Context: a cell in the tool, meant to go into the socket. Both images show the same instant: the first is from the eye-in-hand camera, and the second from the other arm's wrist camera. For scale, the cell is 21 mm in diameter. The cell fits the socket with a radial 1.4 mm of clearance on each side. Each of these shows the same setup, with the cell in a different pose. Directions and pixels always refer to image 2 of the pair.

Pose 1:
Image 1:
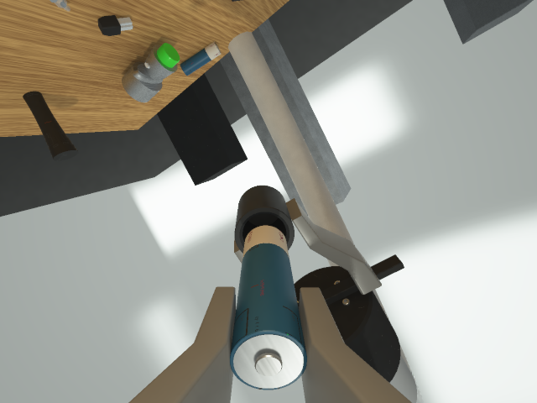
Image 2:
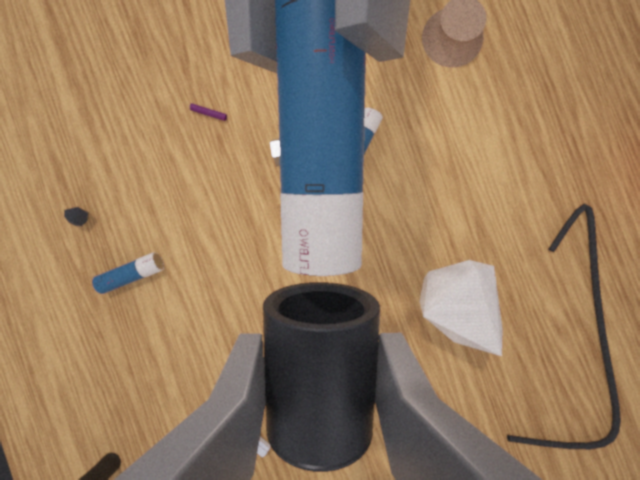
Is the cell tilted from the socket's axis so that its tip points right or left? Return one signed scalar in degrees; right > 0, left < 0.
+1.1
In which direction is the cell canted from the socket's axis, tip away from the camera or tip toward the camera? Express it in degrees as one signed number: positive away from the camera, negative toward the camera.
-1.9
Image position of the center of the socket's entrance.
(321, 301)

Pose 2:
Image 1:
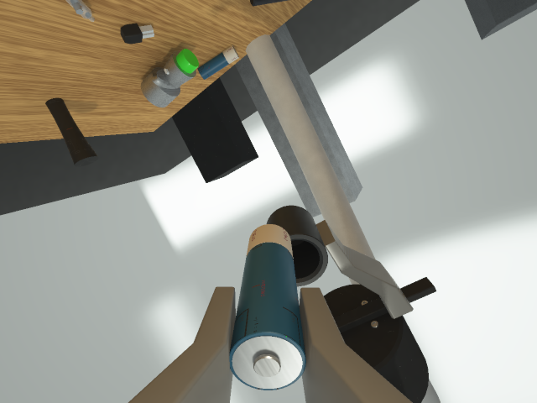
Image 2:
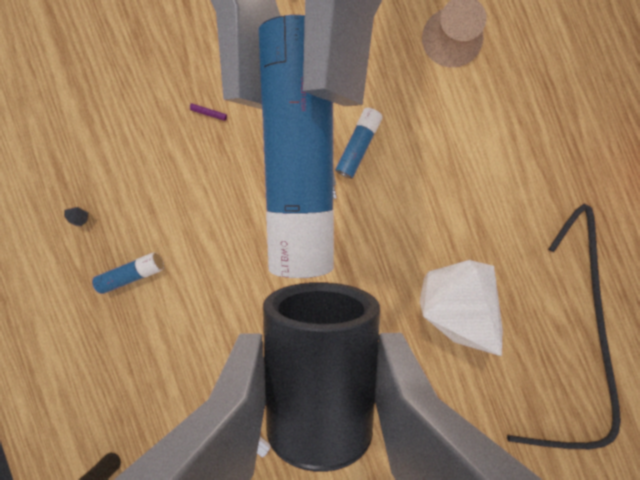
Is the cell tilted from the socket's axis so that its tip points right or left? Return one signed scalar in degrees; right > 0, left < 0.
+1.3
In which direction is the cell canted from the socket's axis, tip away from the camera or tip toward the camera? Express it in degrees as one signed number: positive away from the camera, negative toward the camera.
-1.9
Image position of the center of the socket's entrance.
(321, 301)

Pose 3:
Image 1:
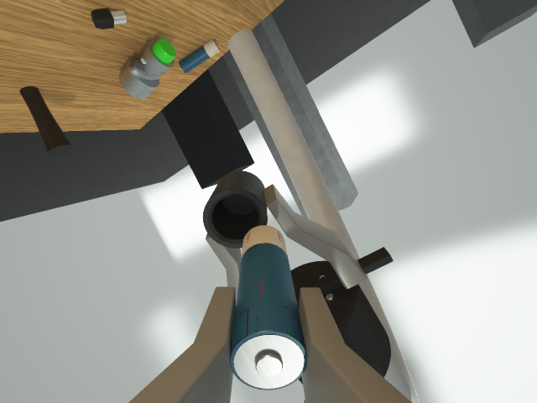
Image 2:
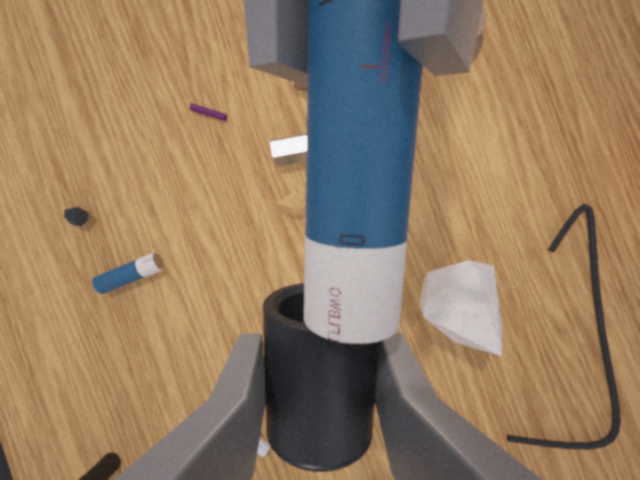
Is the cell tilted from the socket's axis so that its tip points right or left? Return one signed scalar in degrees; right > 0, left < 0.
-0.6
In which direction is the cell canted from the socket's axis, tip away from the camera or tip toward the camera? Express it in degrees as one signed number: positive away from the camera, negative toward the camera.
+0.5
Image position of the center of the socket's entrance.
(321, 301)

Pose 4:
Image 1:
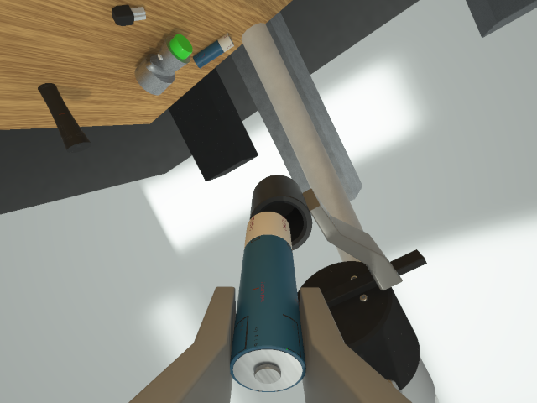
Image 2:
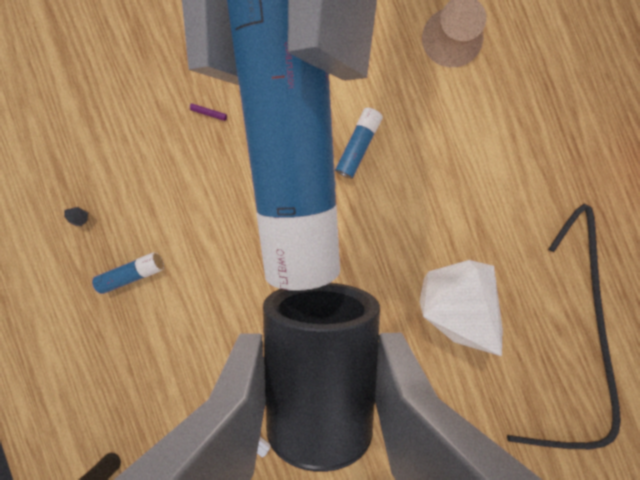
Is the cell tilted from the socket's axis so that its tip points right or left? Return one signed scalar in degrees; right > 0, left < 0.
+4.9
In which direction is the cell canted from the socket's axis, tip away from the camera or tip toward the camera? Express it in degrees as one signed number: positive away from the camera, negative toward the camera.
+6.3
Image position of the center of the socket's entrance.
(321, 301)

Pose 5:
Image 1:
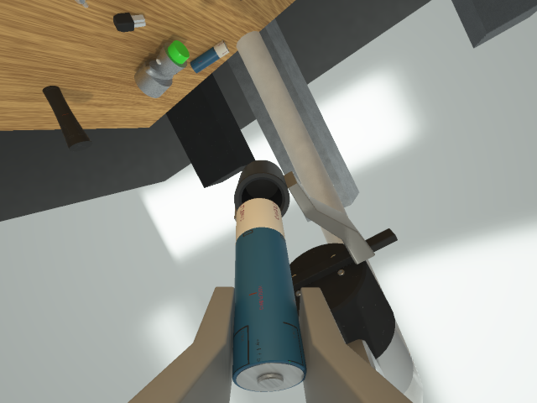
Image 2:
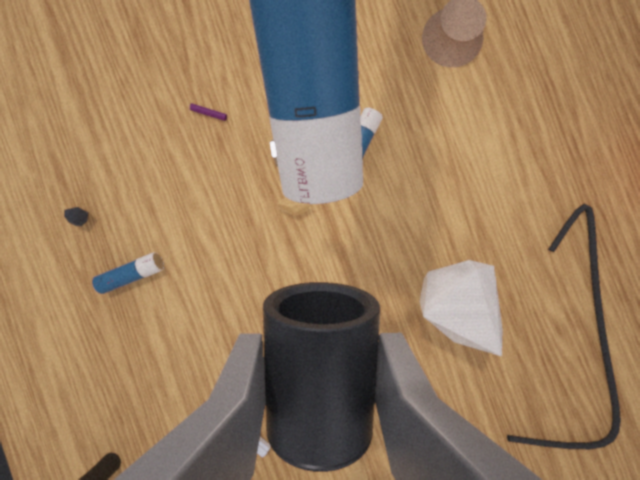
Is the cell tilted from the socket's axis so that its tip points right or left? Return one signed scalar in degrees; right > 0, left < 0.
+6.6
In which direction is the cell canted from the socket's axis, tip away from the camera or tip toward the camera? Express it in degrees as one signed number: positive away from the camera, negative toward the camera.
+18.6
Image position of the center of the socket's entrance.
(321, 301)
